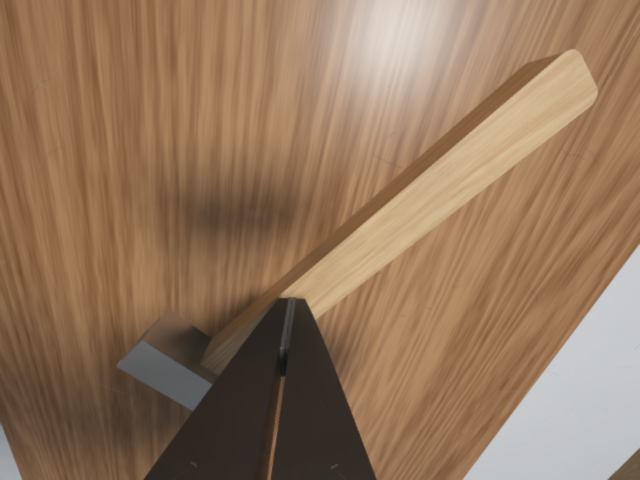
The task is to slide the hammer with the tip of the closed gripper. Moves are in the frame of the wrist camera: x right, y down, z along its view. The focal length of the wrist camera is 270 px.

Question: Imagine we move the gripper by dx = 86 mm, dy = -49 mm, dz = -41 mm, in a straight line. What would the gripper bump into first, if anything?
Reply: Nothing

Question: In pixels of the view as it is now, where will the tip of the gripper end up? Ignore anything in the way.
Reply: (533, 197)

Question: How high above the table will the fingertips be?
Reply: 41 mm

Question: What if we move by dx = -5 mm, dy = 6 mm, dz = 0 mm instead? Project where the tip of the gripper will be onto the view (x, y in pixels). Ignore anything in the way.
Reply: (281, 322)
